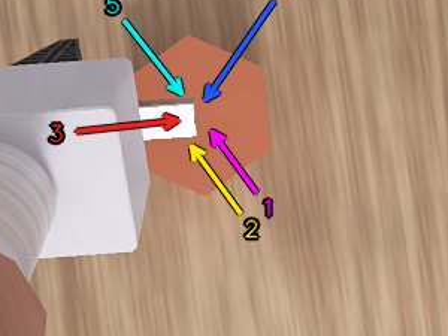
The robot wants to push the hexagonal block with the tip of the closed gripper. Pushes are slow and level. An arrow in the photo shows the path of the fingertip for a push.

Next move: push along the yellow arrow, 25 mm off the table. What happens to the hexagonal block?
It slides, and turns clockwise by about 20° (seen from above).
